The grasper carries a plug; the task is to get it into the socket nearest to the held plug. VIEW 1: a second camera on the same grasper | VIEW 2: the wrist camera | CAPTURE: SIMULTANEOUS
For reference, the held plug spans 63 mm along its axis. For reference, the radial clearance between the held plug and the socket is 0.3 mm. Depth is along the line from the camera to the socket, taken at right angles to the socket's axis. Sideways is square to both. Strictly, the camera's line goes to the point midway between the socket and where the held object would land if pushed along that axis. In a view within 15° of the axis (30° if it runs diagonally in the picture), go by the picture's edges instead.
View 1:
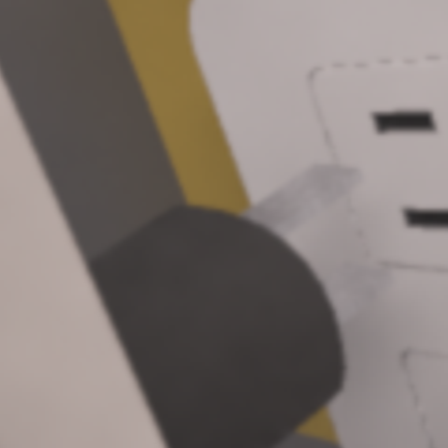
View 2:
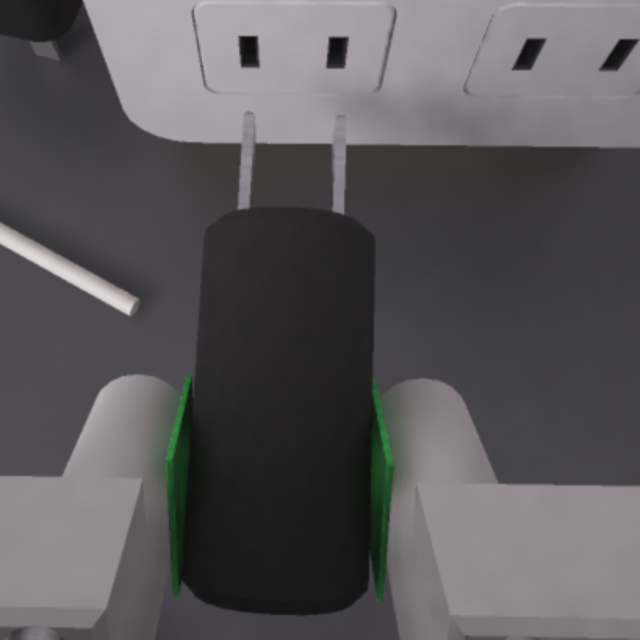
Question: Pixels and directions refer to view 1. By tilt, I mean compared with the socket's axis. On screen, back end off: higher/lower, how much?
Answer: Higher, 7°
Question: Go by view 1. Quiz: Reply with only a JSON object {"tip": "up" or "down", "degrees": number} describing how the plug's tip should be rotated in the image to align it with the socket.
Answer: {"tip": "up", "degrees": 7}
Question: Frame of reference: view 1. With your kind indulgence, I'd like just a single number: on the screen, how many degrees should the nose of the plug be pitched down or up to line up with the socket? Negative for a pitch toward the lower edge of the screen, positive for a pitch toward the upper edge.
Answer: +7°
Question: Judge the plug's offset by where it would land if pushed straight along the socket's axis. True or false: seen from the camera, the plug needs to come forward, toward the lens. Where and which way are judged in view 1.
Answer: True
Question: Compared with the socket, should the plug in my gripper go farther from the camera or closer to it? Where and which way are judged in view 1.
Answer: It should go closer to the camera.
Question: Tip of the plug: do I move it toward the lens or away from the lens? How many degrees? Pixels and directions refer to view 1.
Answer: Away from the lens, 6°
